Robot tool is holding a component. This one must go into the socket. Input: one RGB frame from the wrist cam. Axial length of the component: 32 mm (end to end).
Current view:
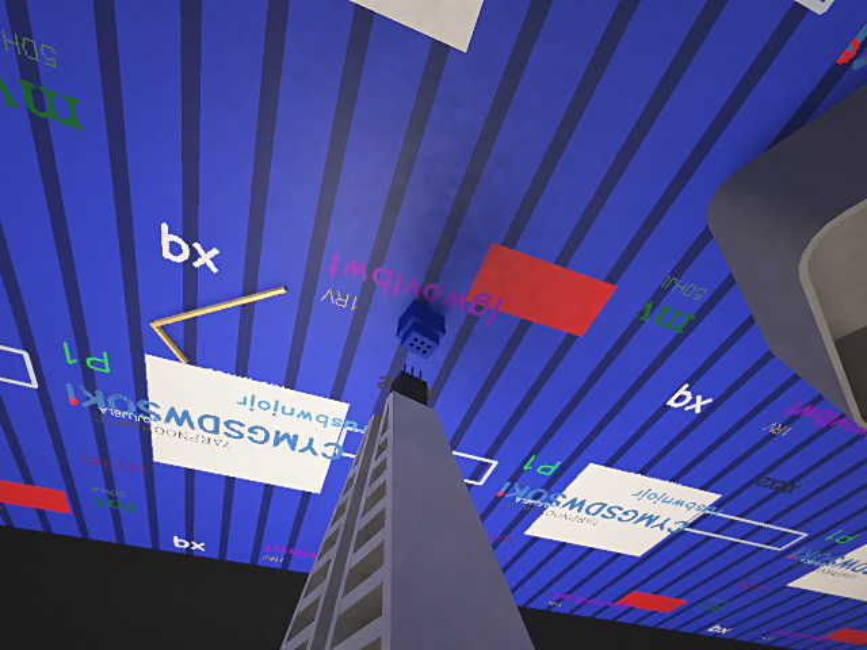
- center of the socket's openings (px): (420, 346)
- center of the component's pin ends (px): (410, 371)
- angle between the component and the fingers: 0 deg
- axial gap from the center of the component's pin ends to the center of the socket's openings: 19.8 mm
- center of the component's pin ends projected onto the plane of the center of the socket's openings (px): (412, 341)
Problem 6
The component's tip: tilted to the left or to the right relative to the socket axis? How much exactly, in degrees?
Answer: 0 deg
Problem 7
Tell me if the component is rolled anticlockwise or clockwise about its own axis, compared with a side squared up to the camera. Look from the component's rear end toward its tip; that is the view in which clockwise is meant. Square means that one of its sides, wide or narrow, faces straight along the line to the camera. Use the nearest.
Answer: clockwise
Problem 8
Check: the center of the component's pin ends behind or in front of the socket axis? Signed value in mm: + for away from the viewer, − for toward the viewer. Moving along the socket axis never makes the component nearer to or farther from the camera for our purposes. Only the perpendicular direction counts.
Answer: -2.2
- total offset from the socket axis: 4.1 mm
